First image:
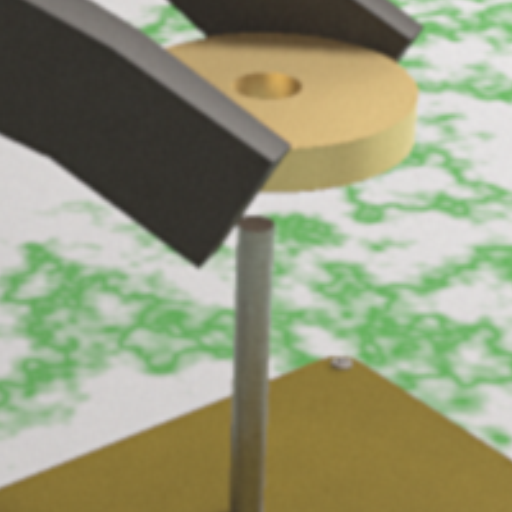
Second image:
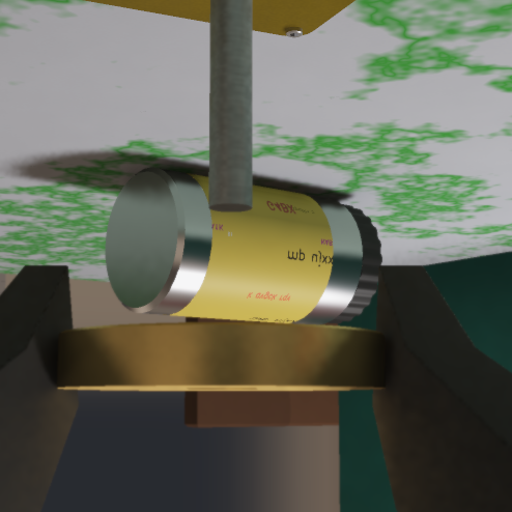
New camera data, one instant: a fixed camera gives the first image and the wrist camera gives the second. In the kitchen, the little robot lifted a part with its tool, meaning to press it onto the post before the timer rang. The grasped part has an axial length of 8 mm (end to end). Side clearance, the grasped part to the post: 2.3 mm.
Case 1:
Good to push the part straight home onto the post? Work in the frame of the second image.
Yes. It's lined up and straight, so push it straight on.

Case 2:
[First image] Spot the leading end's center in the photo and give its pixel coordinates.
(265, 129)

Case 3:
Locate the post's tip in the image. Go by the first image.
(255, 223)

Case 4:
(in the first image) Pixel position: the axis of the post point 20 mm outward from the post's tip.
(259, 114)

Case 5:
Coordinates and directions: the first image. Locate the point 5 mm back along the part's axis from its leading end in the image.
(266, 100)

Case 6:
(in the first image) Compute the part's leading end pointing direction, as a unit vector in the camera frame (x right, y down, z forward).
[0.06, 0.90, 0.43]

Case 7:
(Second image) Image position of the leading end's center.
(222, 335)

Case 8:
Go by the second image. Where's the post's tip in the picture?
(230, 207)

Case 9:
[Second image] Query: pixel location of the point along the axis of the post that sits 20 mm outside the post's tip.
(230, 347)

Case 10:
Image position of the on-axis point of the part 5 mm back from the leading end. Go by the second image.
(222, 370)

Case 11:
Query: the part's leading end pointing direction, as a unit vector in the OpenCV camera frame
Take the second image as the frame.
[0.00, -0.99, 0.13]

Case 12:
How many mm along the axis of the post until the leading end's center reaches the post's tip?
18 mm

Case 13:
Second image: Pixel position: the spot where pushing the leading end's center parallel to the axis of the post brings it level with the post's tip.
(223, 210)

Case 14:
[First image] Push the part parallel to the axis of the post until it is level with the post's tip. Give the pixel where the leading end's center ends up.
(261, 228)
